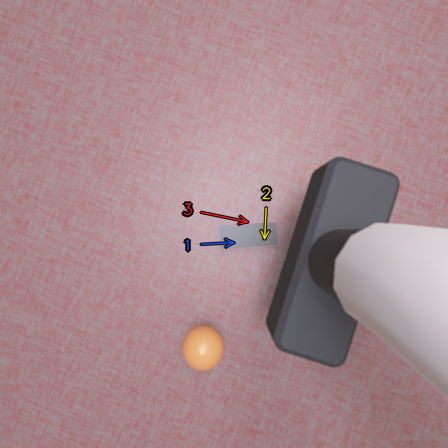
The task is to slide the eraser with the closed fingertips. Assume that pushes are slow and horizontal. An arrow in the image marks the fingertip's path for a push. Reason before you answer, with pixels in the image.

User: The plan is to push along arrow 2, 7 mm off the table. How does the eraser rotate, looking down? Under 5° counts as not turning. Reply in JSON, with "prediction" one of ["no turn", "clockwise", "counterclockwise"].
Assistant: Center of mass: [248, 234]
Path: [266, 207] to [264, 238]
Looking along the push, its line passes 17 mm left of the center of mass.
Pushing on the left turns it clockwise.
Answer: {"prediction": "clockwise"}
